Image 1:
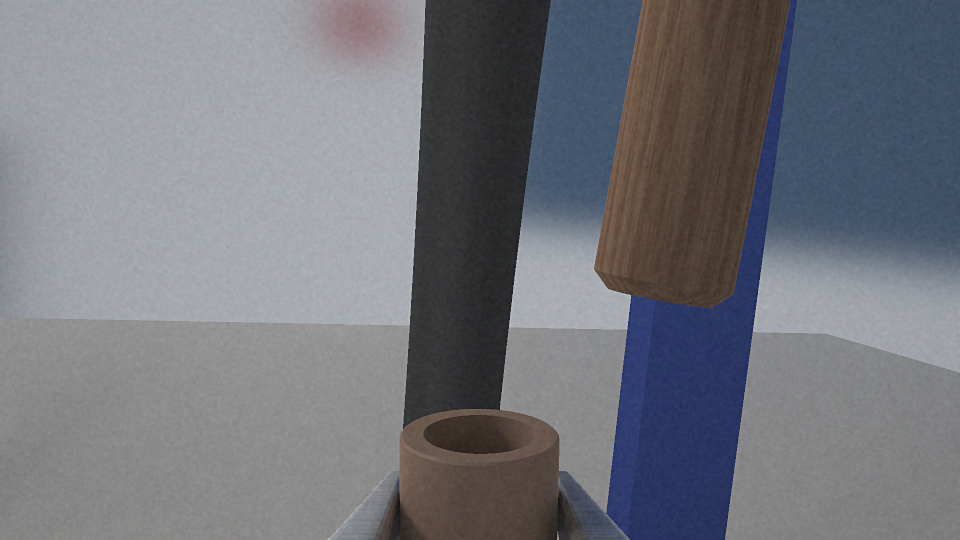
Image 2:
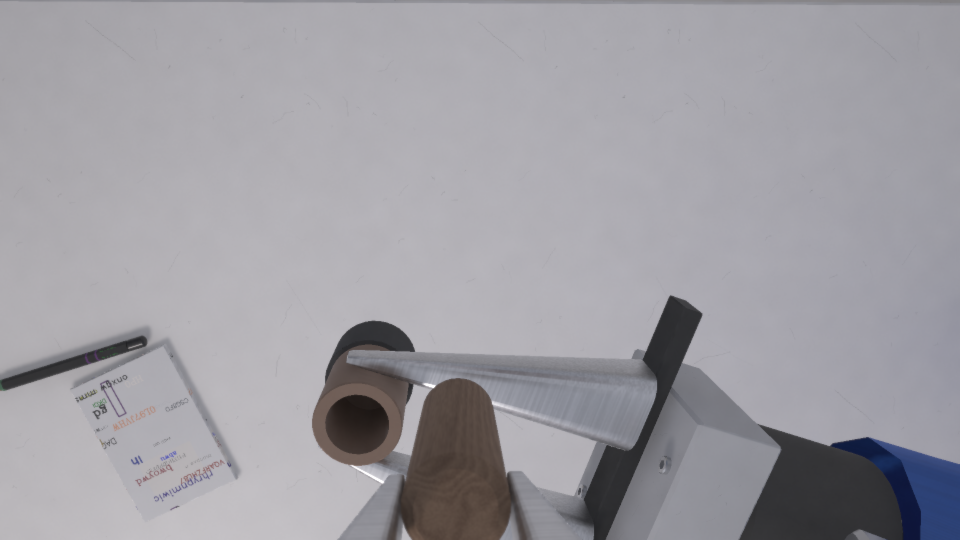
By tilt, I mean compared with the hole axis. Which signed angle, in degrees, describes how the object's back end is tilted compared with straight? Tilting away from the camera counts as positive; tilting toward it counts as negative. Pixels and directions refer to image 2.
-10°

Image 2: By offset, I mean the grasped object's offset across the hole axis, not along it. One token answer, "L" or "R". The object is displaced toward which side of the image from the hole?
R

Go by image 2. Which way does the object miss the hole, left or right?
right

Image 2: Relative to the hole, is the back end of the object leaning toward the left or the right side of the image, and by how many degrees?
Toward the left side, 2 degrees

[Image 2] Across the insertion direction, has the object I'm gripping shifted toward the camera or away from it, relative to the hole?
It has shifted toward the camera.
